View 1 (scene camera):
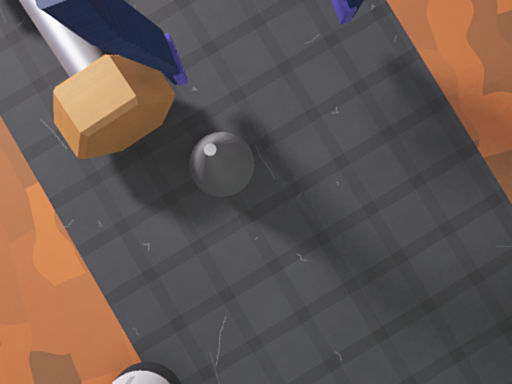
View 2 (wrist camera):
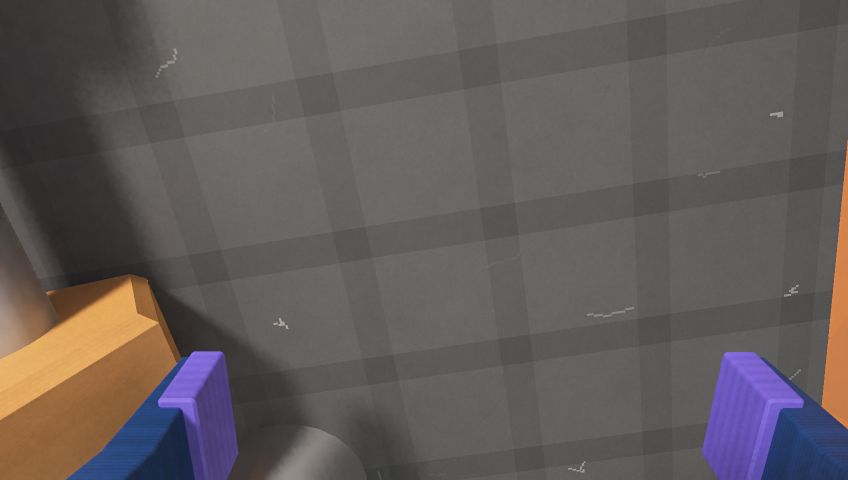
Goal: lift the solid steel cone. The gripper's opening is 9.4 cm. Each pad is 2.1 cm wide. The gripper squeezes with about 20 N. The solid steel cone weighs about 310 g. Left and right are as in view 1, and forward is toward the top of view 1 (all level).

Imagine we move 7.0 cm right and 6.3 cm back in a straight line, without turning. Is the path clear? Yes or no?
Yes
